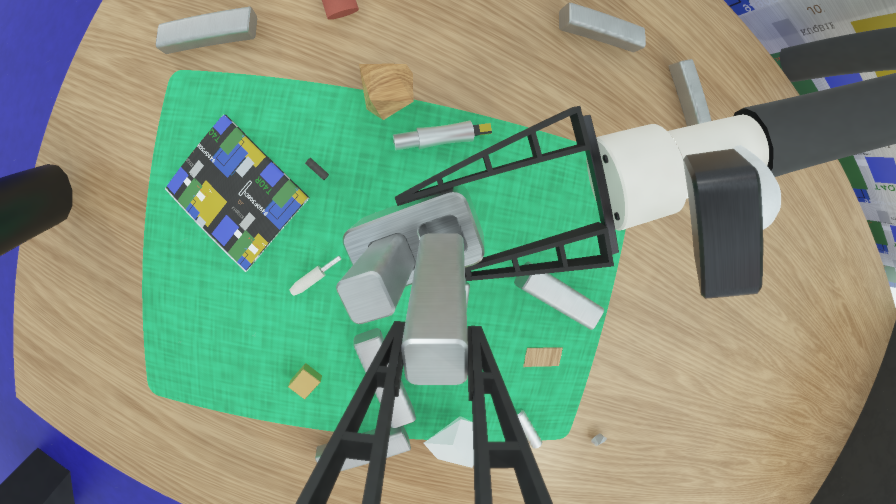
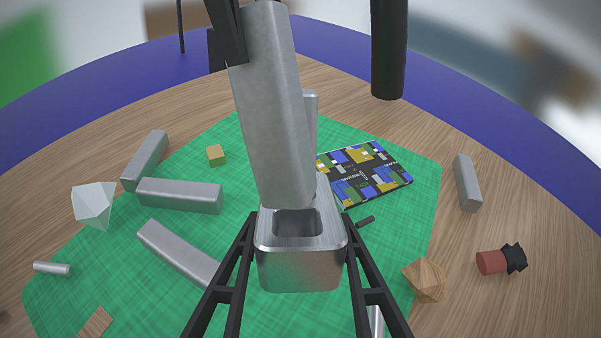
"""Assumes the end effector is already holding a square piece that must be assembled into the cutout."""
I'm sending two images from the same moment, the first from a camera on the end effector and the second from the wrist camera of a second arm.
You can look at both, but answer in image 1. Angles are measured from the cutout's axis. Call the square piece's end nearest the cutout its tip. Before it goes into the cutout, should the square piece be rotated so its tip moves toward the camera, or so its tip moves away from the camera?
It should be rotated so its tip moves away from the camera.
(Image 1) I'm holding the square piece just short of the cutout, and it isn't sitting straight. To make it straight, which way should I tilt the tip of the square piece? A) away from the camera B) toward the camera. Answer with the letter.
A
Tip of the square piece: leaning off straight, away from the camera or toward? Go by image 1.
Toward
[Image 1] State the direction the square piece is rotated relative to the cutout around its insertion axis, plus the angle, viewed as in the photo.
clockwise, 20°
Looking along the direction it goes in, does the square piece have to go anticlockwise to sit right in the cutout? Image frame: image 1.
Yes
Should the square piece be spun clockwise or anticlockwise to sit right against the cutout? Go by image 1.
anticlockwise
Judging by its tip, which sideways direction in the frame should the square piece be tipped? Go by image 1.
Right
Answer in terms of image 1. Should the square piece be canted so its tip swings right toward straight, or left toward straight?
Right
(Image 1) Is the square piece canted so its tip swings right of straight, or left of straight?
Left
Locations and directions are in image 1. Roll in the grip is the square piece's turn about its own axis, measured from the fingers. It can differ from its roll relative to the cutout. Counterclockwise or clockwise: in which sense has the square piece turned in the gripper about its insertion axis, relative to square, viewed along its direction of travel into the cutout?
Counterclockwise
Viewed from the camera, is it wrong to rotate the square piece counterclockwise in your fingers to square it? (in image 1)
Yes
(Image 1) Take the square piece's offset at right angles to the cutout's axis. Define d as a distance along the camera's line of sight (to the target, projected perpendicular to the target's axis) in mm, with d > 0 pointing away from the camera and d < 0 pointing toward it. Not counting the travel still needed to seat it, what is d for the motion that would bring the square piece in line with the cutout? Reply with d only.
-2.2
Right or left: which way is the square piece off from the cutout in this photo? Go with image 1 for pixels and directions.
It's off to the right.
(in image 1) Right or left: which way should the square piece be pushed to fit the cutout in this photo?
It should be pushed to the left.
